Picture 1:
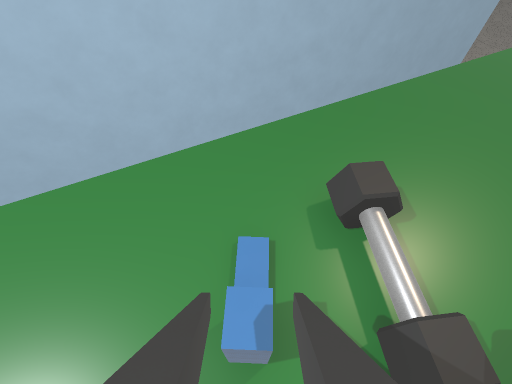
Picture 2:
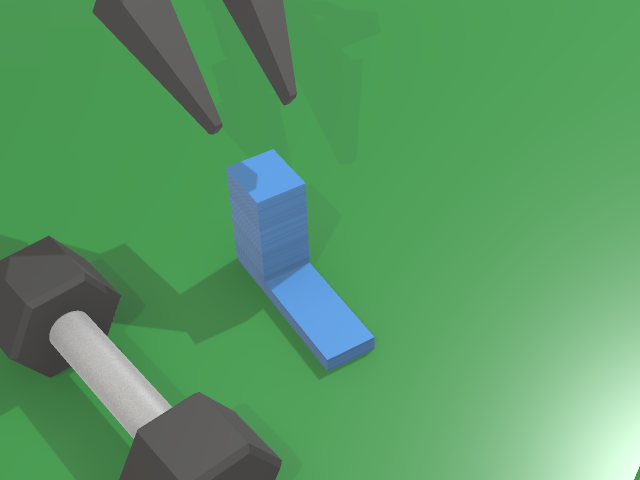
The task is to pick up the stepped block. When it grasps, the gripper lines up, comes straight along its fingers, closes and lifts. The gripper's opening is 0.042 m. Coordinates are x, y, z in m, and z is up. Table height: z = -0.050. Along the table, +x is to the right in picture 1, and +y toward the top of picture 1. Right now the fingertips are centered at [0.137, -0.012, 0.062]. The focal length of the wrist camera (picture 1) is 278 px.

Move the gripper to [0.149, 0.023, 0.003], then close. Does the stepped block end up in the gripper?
No.

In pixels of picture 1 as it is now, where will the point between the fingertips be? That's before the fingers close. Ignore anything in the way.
[269, 277]

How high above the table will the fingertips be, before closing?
0.053 m

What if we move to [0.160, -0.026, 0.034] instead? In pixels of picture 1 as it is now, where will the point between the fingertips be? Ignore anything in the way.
[293, 343]

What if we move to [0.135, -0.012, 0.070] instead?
[247, 299]

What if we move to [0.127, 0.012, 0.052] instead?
[236, 265]

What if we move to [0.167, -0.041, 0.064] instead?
[320, 370]
